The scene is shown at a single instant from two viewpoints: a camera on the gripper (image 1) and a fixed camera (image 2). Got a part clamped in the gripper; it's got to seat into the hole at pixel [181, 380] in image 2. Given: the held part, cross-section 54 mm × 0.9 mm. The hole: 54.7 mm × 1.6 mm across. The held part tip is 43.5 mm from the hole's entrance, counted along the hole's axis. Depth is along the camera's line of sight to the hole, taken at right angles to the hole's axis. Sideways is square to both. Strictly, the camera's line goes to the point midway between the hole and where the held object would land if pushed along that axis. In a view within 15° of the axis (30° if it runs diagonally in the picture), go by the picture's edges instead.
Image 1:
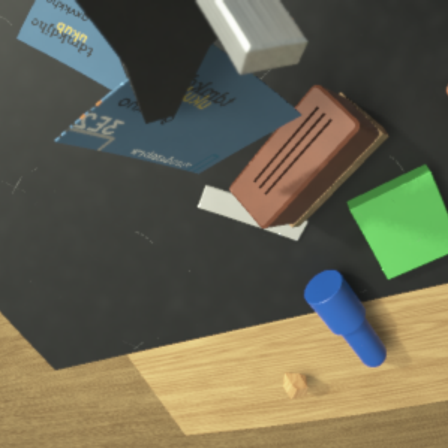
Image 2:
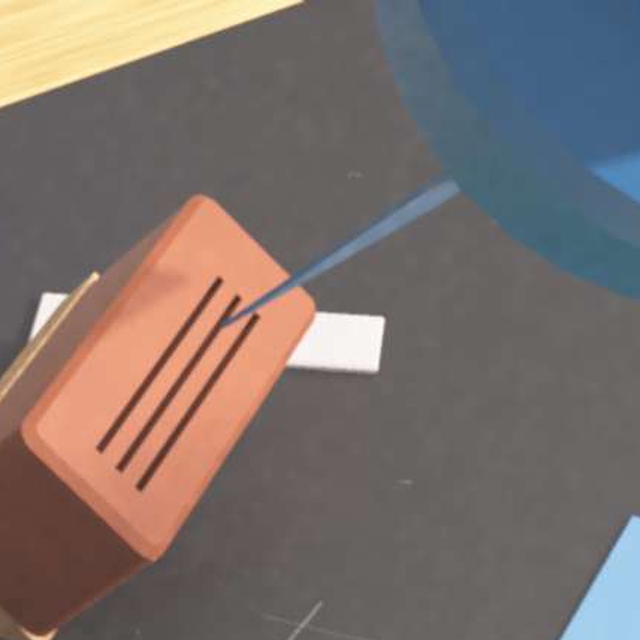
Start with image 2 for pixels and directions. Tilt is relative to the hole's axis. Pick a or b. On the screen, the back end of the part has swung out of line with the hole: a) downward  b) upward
a
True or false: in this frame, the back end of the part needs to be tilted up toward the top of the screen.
True
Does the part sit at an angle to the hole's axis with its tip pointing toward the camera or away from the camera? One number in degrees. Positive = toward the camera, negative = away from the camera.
-11
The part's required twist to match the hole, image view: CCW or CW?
CCW
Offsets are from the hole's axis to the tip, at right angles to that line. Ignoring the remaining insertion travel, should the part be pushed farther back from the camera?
Yes.
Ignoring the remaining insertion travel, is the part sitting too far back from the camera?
No.
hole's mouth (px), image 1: (291, 151)
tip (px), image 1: (248, 144)
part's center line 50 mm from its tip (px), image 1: (186, 116)
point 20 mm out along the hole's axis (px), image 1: (272, 149)
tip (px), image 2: (333, 262)
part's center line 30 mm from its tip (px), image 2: (441, 189)
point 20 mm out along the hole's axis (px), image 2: (250, 326)
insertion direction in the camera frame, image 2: [-0.57, 0.42, 0.71]
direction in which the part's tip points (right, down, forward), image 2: [-0.48, 0.29, 0.83]
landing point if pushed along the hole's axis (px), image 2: (176, 384)
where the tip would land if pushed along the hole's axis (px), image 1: (293, 149)
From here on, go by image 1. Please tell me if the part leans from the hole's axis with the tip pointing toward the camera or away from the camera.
away
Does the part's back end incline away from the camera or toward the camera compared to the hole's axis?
toward
